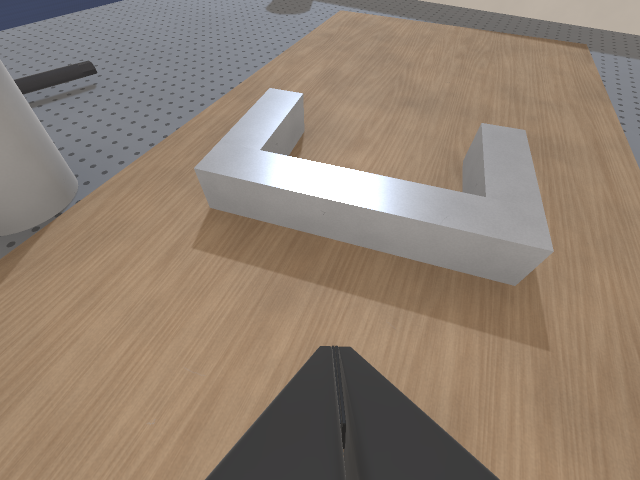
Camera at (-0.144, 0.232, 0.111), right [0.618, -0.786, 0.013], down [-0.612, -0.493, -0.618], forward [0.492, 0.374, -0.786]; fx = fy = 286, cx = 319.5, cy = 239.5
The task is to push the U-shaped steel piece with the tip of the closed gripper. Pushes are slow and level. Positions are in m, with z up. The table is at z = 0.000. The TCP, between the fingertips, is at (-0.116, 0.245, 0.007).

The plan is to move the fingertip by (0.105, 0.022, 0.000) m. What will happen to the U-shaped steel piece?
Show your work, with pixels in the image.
The push goes from (334, 355) to (414, 177).
In the image, it goes mostly up.
The center of mass is at (364, 182). Projected to the push's height, it's at (363, 190).
The push's line passes right of the center of mass.
Pushing up, right of the center of mass, turns it counterclockwise.
Answer: It slides, and turns counterclockwise by about 30° (seen from above).
